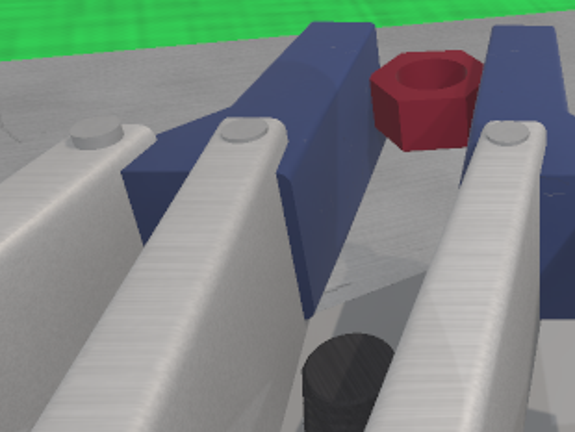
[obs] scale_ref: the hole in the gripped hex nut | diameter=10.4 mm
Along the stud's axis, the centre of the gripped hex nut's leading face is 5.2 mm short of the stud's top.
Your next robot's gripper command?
Swing the gripped hex nut's rear end 6° to the right, pivoting on its lower end. Shift the gripped hex nut 9.3 mm to the left and 41.5 mm nearer to the camera. Then push it straight on.

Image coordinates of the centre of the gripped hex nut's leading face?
[435, 123]

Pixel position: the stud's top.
[350, 365]

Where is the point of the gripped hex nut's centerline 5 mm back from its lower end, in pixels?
[433, 94]

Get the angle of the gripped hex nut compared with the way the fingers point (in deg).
90°

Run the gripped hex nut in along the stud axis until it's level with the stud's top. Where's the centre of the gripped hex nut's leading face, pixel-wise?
[434, 151]

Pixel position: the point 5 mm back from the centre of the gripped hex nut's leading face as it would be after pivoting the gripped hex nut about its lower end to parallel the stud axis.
[437, 94]

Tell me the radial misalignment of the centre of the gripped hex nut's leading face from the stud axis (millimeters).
42.6 mm
